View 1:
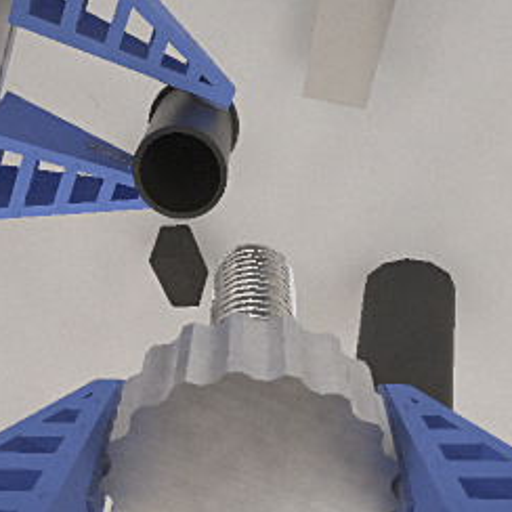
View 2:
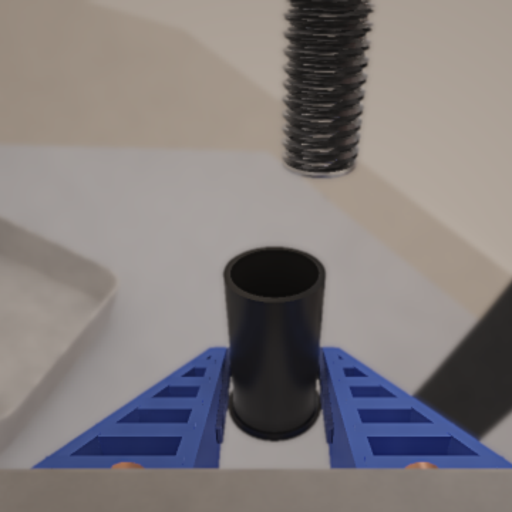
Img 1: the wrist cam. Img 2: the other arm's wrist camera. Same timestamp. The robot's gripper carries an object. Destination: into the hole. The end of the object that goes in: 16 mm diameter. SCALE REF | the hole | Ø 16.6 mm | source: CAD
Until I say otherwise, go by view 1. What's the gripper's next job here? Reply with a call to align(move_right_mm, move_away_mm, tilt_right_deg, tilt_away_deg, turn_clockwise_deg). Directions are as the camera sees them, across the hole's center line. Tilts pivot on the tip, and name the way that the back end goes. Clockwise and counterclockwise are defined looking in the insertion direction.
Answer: align(-17.7, -14.6, 0, 0, 0)
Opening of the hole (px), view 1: (179, 174)
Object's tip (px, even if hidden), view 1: (254, 277)
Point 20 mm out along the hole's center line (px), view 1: (169, 210)
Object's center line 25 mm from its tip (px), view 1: (253, 341)
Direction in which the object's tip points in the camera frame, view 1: [0.01, -0.57, 0.82]
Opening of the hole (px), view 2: (274, 271)
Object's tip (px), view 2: (319, 165)
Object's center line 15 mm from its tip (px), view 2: (324, 82)
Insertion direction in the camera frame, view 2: [0.00, 0.75, 0.67]
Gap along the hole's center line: 11.9 mm
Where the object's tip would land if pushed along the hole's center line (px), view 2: (315, 219)
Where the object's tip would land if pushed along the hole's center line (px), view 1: (254, 252)
